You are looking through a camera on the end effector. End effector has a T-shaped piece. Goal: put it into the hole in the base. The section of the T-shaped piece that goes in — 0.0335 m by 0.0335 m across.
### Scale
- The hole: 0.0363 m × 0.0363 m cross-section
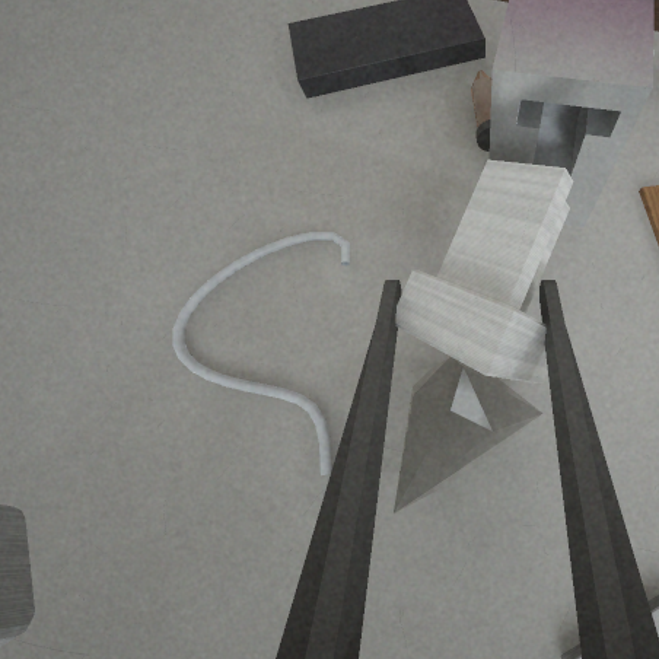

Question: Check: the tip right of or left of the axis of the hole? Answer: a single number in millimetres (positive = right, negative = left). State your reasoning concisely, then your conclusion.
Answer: Tip at (540, 186), hole at (559, 143)
Gap along the axis ≈ 17.8 mm
Pushed straight in, it lands at (545, 152)
Its miss has a component of 12.3 px left
Scale that way ≈ 2.47 px/mm
Offset = 12.3 / 2.47 = 5.0 mm
Final answer: -5.0

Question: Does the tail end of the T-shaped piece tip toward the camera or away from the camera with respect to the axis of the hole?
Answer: Away

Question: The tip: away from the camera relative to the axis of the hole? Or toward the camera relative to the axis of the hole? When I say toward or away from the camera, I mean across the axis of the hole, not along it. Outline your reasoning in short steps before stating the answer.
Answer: Tip at (540, 186), hole at (559, 143)
Gap along the axis ≈ 17.8 mm
Pushed straight in, it lands at (545, 152)
Its miss has a component of 9.7 px away from the camera
Scale that way ≈ 1.84 px/mm
Offset = 9.7 / 1.84 = 5.3 mm
Final answer: Away

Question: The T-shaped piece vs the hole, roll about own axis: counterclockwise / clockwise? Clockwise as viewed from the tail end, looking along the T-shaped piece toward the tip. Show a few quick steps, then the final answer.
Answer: Across its tip, its midline runs from (506, 181) to (579, 192)
Matched to the hole, that would run from (502, 172) to (580, 201)
So it's rolled about 28° counterclockwise
Final answer: Counterclockwise
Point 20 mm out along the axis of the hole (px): (554, 183)
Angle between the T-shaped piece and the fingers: 40°
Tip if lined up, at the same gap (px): (554, 178)
